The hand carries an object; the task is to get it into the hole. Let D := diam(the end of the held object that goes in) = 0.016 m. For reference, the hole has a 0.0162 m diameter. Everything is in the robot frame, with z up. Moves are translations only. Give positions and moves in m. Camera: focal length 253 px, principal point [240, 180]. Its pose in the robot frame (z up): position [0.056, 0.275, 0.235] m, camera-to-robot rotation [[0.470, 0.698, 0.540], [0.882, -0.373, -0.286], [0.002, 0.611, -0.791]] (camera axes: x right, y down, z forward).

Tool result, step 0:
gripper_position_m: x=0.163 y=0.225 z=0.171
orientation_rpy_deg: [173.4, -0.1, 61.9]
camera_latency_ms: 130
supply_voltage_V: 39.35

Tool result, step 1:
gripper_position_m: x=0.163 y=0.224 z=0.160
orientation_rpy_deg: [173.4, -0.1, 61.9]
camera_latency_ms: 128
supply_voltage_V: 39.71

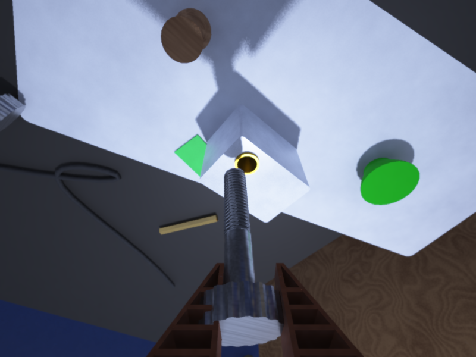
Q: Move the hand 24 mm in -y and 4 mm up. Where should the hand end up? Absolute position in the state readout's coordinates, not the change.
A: x=0.163 y=0.200 z=0.164
